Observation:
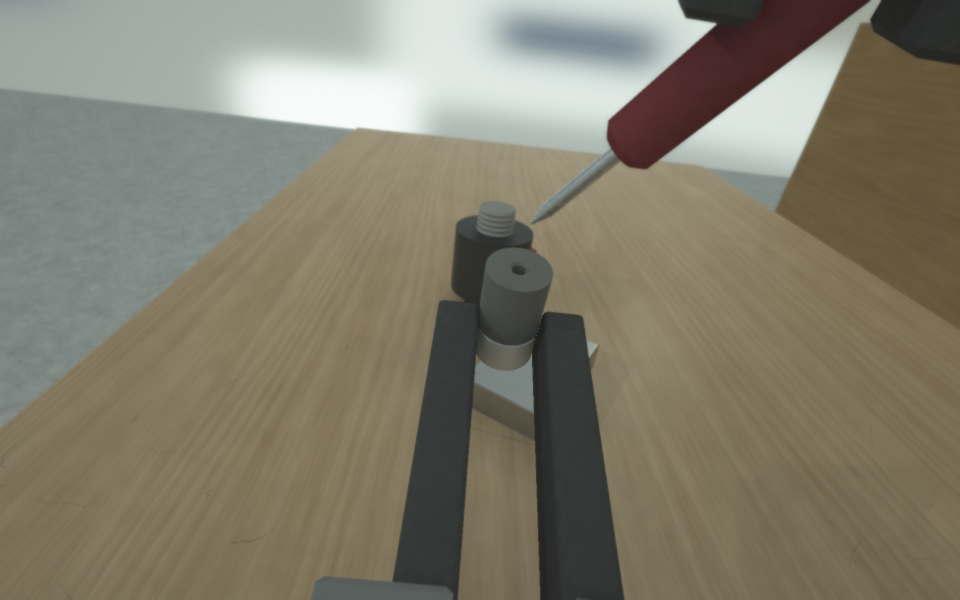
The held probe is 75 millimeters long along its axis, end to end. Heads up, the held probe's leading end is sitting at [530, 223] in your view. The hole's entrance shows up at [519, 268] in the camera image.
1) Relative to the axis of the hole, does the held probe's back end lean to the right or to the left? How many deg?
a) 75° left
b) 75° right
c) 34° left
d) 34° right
d
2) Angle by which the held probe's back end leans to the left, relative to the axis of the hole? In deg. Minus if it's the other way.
-34
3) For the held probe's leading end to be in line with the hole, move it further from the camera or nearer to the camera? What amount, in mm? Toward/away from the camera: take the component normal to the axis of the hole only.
nearer, 4 mm
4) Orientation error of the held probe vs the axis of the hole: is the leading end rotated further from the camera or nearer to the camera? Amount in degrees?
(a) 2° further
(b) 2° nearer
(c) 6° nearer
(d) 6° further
a
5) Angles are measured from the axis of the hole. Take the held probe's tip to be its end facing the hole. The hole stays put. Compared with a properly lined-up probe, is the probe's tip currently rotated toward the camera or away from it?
The tip is rotated 2° away from the camera.
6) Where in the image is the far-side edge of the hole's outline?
[520, 263]
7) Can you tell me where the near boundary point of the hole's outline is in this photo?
[518, 273]
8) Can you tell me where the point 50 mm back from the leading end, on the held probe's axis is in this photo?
[744, 49]
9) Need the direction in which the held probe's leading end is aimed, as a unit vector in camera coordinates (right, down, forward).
[-0.63, 0.46, 0.63]
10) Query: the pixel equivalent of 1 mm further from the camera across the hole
2.6
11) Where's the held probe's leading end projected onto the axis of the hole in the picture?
[527, 233]
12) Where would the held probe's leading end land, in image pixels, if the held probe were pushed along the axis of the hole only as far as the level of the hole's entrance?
[523, 259]
